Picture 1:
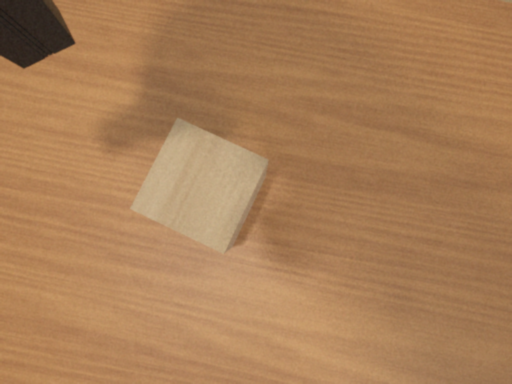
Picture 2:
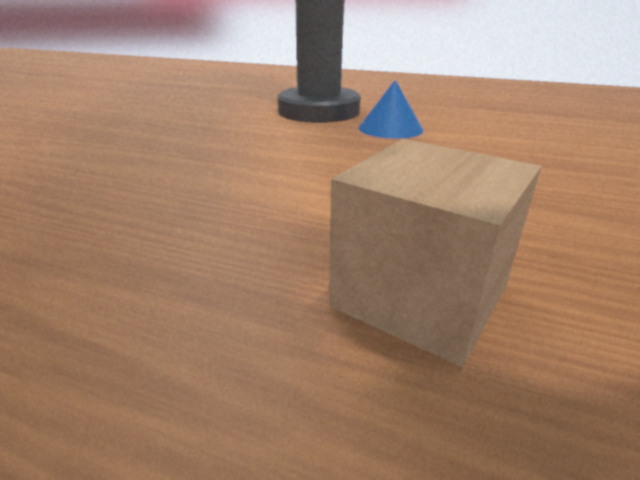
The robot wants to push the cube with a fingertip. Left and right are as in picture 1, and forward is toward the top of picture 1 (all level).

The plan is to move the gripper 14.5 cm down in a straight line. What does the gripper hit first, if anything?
The cube
